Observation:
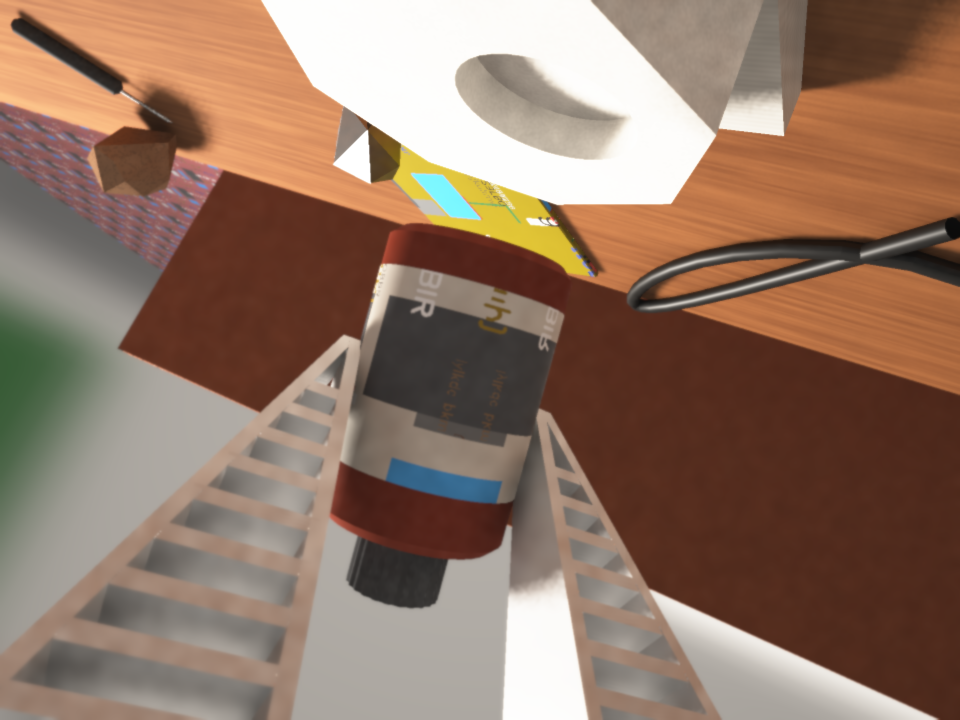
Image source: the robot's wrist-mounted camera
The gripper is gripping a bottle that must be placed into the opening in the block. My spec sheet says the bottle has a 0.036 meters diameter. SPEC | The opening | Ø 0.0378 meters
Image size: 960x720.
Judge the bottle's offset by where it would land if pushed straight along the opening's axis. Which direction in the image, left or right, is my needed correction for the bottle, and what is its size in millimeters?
Right, 1.7 mm
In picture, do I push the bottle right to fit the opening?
Yes
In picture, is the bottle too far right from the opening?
No
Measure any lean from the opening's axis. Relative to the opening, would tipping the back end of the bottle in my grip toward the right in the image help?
No
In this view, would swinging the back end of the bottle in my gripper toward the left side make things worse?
No
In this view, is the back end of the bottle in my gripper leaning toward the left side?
No
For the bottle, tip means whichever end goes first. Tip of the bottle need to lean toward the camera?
No
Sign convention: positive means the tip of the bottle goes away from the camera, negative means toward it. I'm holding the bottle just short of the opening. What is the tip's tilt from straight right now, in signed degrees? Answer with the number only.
-4
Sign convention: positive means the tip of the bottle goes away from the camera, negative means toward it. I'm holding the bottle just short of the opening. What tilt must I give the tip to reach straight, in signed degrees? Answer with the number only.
4
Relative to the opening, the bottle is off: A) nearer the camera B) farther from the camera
A
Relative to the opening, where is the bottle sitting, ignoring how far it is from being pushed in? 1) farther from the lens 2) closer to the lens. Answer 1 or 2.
2
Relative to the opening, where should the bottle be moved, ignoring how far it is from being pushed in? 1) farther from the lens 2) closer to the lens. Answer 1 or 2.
1
